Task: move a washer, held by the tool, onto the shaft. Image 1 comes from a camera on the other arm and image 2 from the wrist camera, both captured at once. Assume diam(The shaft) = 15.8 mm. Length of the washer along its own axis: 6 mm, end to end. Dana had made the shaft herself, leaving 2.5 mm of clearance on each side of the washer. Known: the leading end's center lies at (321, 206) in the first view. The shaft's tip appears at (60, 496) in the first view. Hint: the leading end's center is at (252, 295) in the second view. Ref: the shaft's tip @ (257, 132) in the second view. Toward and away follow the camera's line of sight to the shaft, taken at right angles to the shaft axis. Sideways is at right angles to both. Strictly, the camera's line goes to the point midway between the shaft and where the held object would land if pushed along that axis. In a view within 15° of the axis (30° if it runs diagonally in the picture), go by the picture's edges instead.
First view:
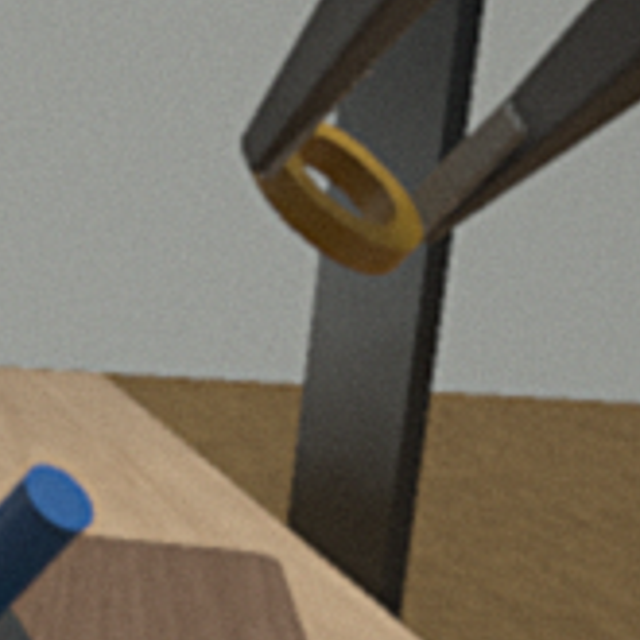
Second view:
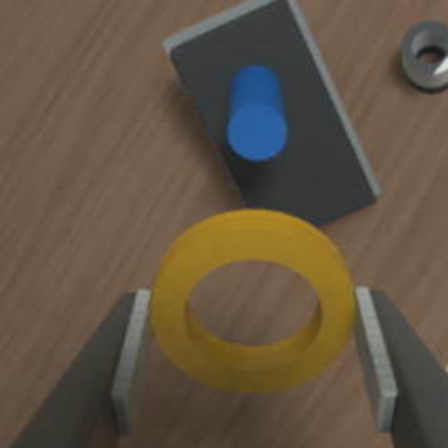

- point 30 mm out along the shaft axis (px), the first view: (154, 397)
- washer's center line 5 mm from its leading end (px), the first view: (342, 184)
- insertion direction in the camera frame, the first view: [-0.52, 0.62, 0.60]
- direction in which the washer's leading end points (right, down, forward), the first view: [-0.52, 0.62, 0.60]
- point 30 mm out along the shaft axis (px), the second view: (259, 177)
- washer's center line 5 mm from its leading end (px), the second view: (253, 313)
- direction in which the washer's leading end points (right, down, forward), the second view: [-0.02, -0.25, 0.97]
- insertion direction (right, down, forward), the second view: [-0.02, -0.25, 0.97]
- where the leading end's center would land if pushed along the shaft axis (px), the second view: (251, 131)
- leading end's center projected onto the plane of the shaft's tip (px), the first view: (52, 493)

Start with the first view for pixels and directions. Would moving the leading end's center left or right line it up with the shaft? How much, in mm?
right, 1.5 mm
